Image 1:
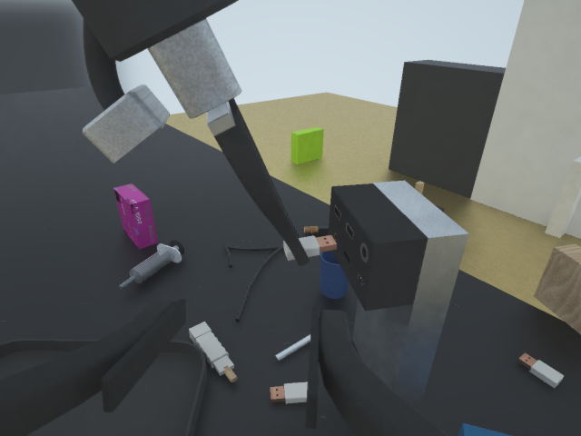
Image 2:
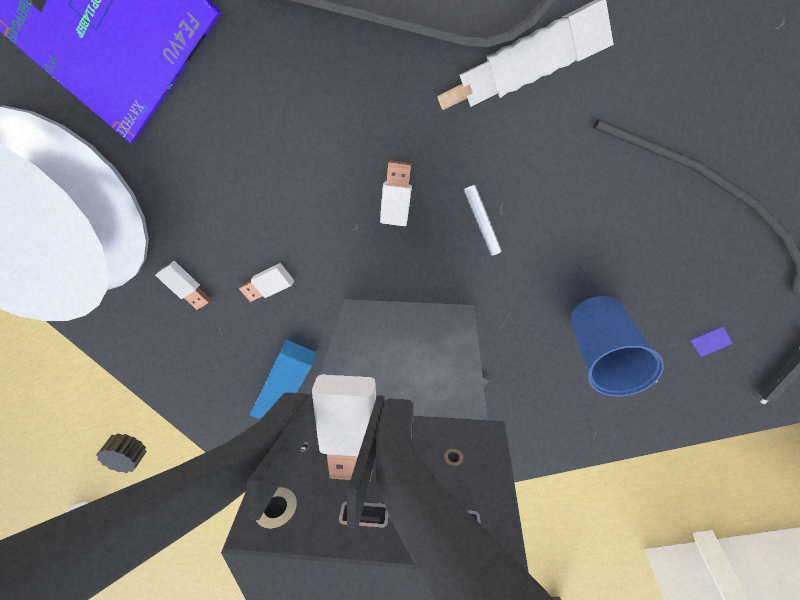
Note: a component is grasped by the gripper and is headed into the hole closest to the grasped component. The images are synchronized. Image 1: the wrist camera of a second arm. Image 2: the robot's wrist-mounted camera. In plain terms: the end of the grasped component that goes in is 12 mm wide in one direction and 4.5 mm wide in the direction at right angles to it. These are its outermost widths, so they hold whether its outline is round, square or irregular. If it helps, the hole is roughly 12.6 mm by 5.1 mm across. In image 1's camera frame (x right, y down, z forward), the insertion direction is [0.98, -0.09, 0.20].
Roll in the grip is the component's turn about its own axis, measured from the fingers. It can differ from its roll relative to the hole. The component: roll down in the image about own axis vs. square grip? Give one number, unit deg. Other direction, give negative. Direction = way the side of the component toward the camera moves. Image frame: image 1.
0

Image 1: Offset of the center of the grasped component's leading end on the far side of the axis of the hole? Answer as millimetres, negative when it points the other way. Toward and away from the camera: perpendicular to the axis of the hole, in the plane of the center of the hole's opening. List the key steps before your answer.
Image 1: leading end at (334, 242), hole at (349, 230)
Image 2: leading end at (351, 473), hole at (364, 514)
Let g be the gap along the axis, d the offset away from image 1's camera, and s the offset downward in image 1
s ≈ 6.5 mm
In image 1 it looks 11.1 mm out along the axis: 0.94 g + 0.33 d = 11.1
In image 2 it looks -2.6 mm across the axis (right is positive): 0.95 d - 0.32 s = -2.6
Solving: g = 12.0 mm, d = -0.5 mm
=> -0.5

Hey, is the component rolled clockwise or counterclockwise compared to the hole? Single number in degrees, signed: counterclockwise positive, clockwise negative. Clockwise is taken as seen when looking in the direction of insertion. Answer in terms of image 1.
0

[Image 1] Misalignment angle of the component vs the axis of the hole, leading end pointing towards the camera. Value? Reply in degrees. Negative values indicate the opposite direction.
3

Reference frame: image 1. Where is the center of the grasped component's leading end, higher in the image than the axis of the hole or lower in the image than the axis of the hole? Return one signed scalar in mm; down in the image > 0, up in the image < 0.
6.5

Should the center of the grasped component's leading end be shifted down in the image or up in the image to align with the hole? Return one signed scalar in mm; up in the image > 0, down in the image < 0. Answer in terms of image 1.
6.5

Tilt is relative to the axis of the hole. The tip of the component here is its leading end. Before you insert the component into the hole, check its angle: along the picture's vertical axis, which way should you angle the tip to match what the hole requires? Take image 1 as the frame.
Down

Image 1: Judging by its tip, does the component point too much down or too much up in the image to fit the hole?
up

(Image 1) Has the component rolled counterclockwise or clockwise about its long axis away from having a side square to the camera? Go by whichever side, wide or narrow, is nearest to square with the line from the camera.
clockwise

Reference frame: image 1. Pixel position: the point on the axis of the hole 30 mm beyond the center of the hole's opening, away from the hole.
(307, 235)

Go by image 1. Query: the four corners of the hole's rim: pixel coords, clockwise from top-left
(347, 223), (353, 232), (352, 238), (346, 229)

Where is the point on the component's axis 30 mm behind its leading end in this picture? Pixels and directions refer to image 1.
(291, 249)

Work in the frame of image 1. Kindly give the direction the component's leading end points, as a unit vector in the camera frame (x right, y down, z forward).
[0.97, -0.16, 0.16]

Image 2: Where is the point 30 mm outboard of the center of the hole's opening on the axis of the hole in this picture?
(358, 452)

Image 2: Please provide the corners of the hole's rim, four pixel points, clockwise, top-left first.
(345, 504), (386, 507), (384, 524), (341, 520)

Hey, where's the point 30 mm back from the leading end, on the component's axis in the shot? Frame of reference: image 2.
(345, 397)

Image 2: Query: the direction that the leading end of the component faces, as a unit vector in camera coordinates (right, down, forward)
[0.00, 0.87, 0.50]

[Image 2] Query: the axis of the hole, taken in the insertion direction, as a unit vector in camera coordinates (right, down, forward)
[0.00, 0.82, 0.57]

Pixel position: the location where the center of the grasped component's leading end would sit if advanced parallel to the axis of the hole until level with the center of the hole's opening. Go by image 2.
(354, 496)

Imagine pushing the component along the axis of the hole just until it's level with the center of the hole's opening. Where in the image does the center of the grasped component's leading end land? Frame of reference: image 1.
(351, 240)

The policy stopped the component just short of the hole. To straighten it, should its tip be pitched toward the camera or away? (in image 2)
Its tip should be pitched away from the camera.

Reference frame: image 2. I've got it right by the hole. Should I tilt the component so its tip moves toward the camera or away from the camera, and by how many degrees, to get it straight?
Tip away from the camera, 5°
